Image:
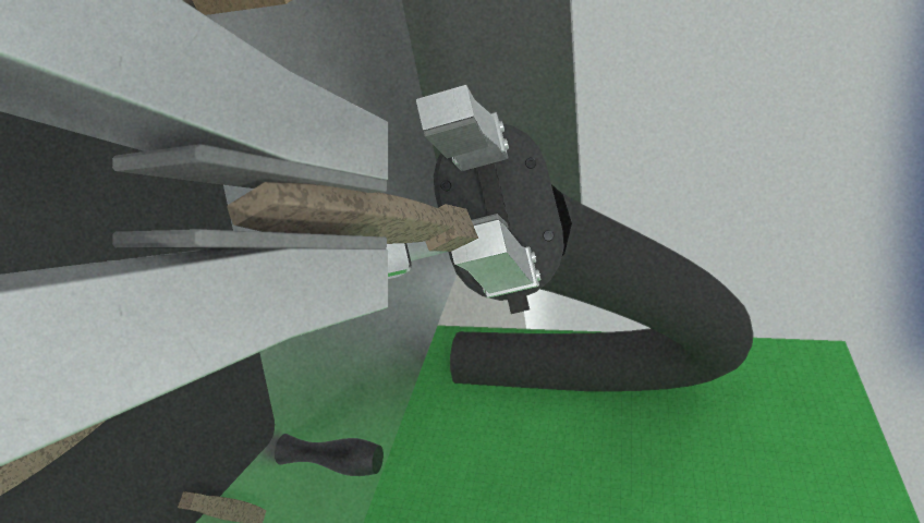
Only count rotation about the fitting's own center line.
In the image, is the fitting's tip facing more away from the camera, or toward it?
away
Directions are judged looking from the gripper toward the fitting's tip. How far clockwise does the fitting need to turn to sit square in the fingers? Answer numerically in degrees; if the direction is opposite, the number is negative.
24
